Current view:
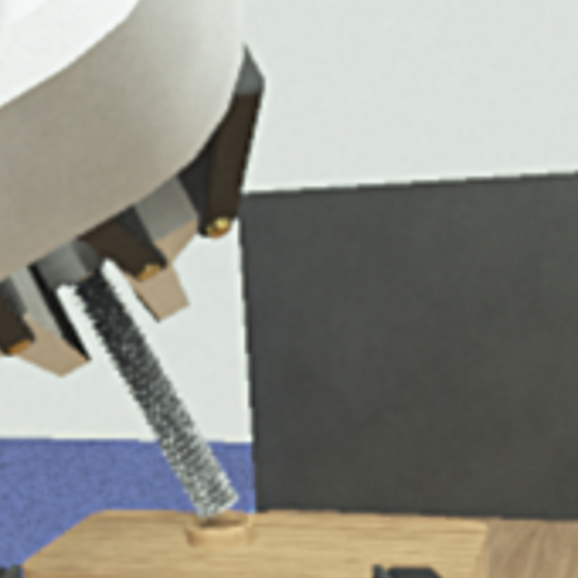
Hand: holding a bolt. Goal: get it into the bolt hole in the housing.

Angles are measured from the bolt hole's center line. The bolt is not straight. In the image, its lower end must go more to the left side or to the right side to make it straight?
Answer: left

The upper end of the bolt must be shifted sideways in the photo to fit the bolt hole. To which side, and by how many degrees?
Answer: Right, 25°
